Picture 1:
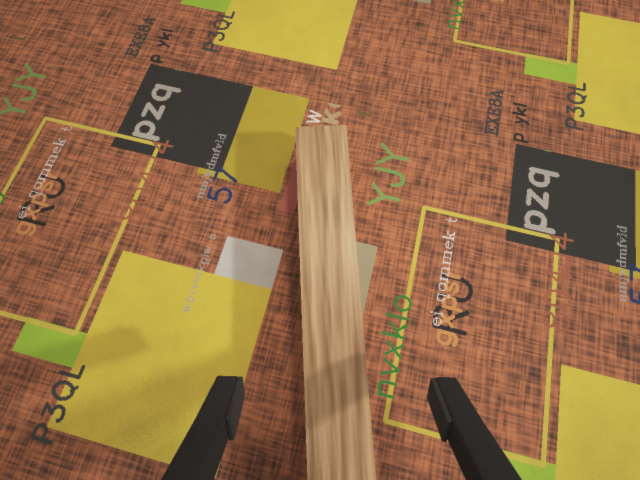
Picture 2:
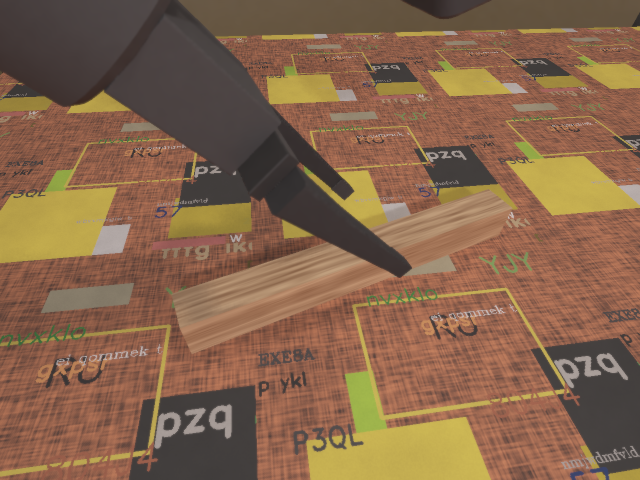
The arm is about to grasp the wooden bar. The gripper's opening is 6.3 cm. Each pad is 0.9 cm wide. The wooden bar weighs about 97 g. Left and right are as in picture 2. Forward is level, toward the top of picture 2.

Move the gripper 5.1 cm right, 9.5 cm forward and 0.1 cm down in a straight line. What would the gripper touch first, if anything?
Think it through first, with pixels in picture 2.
Path of the gripper's tip: (371, 226) to (423, 147)
Height above the table: 4.3 cm to 4.2 cm
Nothing is in the way.
Answer: Nothing
